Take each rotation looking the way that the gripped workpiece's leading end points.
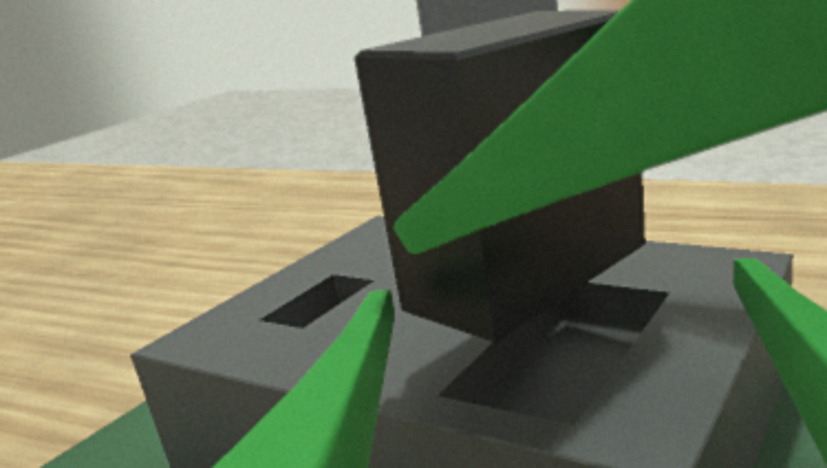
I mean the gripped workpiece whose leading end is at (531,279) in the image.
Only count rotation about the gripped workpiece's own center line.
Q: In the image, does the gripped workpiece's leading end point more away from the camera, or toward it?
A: Away
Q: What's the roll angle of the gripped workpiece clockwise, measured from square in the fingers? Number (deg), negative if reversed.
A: +13
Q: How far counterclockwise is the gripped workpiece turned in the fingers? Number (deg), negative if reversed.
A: -13
